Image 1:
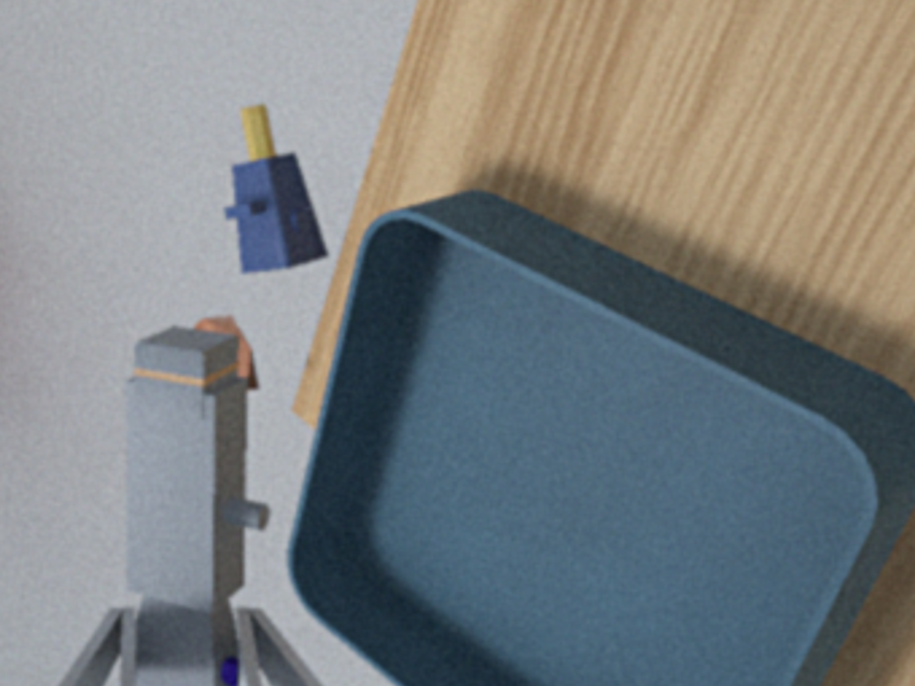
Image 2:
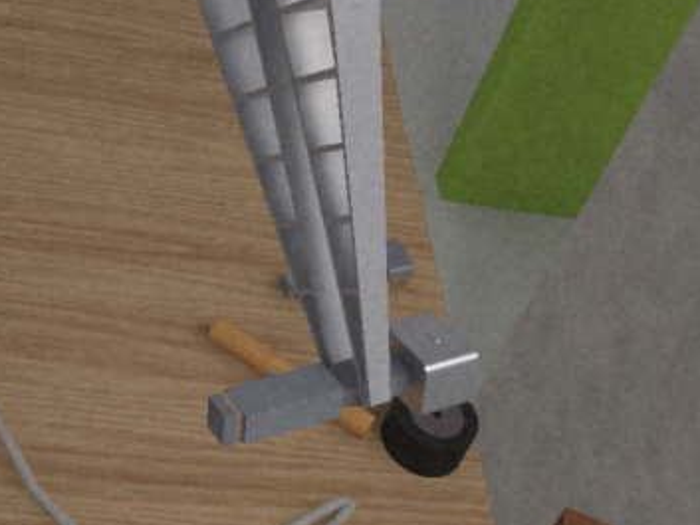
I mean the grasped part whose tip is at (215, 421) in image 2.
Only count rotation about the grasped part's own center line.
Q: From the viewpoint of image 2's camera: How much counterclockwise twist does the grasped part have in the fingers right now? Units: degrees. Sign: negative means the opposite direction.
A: -30.9
